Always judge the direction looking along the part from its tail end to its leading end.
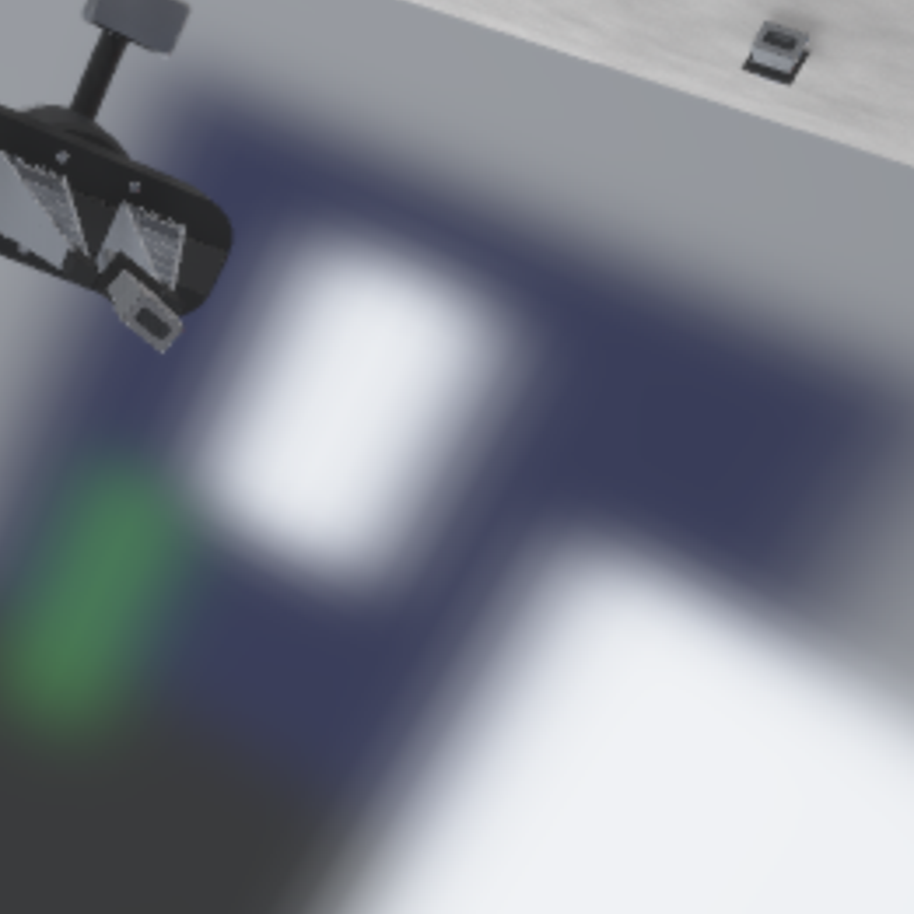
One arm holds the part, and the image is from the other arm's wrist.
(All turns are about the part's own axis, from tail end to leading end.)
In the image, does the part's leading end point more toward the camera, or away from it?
toward
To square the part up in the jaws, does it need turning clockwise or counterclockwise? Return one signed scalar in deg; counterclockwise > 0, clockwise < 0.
-17
